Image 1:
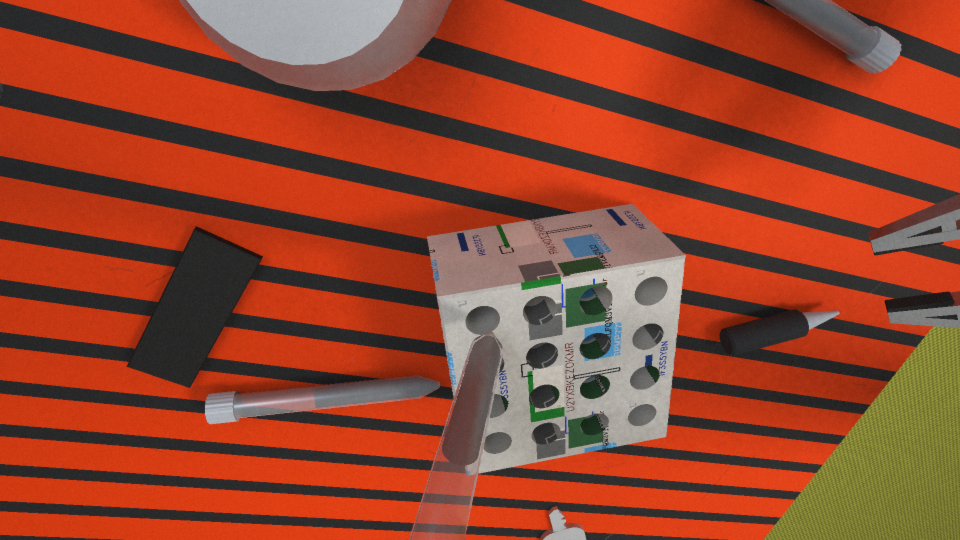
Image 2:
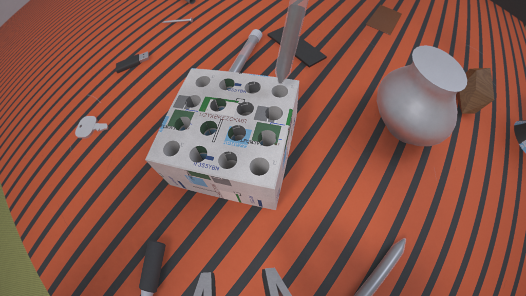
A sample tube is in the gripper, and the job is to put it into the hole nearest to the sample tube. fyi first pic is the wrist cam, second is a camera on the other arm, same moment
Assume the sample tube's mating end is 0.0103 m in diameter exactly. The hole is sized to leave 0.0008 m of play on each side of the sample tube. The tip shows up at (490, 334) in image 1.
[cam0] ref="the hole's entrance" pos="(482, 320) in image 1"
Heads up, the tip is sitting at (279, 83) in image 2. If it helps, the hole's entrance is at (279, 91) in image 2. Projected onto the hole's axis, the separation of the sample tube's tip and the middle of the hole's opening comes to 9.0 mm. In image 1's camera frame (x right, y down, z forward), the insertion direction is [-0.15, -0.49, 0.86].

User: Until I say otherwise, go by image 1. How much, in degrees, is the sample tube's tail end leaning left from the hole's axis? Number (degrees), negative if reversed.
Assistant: 15
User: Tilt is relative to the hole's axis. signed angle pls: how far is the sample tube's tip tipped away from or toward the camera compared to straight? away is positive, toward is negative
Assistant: +11°
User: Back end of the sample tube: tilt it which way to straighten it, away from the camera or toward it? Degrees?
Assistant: Away from the camera, 11°
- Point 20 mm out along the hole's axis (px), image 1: (493, 357)
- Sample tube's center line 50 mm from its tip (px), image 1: (463, 438)
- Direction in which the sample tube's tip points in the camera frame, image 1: [0.15, -0.38, 0.91]
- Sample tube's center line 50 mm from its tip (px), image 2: (295, 13)
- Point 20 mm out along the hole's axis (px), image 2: (279, 70)
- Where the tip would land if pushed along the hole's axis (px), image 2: (280, 92)
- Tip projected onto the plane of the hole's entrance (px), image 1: (485, 319)
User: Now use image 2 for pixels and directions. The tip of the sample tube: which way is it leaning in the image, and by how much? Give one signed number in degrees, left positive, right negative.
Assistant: 12°
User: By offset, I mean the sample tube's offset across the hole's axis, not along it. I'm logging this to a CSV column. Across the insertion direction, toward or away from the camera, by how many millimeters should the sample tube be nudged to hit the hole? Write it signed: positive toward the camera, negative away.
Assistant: -1.1
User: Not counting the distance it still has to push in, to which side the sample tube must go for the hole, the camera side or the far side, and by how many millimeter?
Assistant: To the far side, 1.1 mm.
